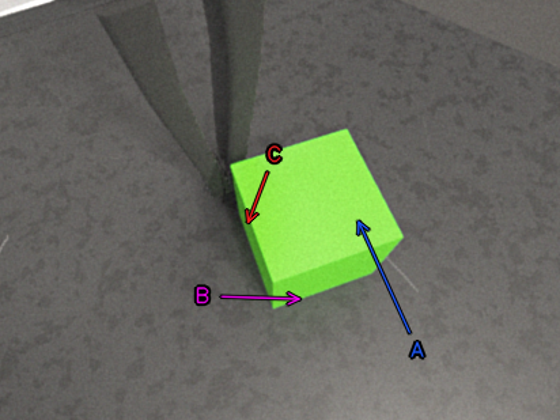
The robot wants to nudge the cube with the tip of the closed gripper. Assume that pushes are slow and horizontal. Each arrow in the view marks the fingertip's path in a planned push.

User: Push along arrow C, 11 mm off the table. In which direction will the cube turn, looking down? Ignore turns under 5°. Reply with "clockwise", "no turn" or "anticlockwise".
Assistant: anticlockwise
